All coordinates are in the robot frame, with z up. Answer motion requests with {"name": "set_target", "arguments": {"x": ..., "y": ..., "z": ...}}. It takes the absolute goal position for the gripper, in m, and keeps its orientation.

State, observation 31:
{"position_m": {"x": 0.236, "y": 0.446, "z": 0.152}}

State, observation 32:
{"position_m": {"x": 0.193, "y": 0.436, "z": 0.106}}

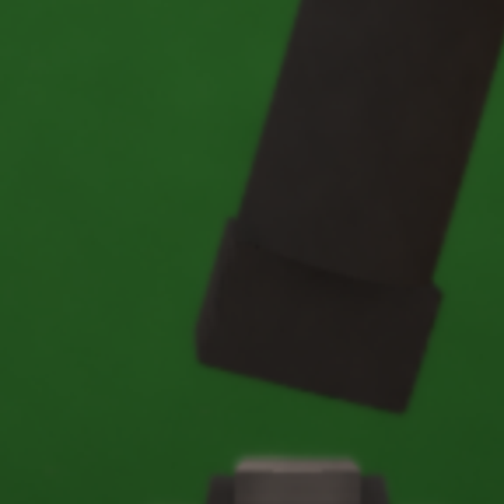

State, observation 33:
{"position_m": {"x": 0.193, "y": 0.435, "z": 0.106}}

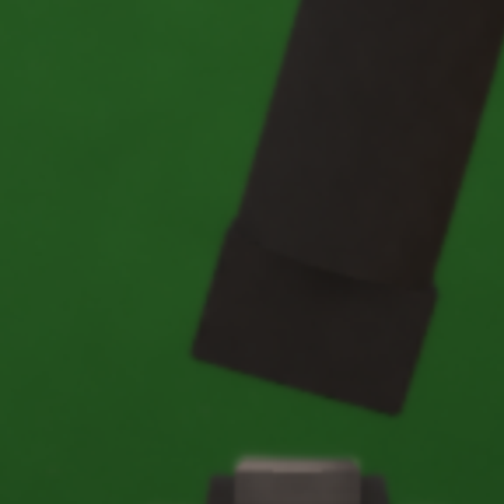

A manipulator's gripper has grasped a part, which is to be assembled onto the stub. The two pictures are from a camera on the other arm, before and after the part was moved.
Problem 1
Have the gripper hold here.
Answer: {"name": "set_target", "arguments": {"x": 0.193, "y": 0.435, "z": 0.106}}
